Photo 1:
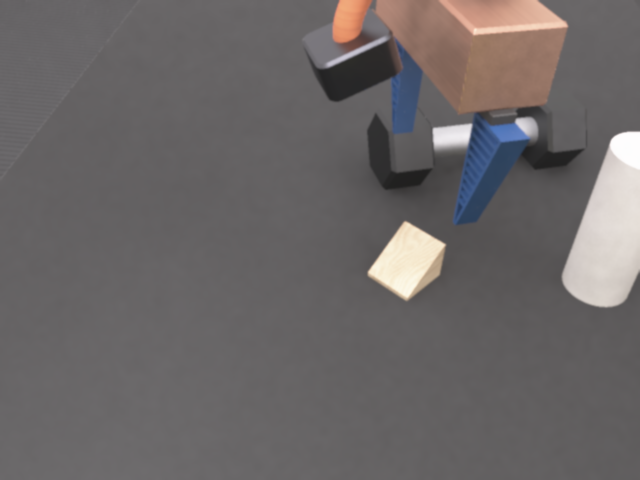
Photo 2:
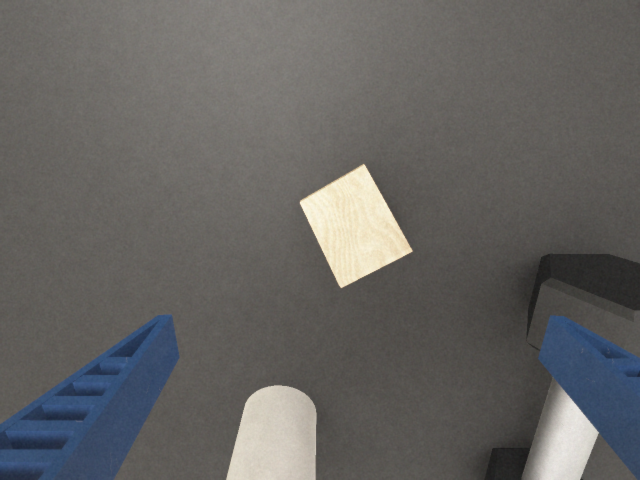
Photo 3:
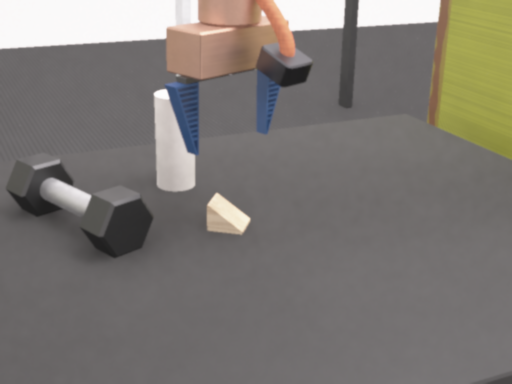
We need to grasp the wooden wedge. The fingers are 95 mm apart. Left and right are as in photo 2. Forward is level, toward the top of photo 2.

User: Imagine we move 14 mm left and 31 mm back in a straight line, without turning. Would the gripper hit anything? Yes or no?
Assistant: No
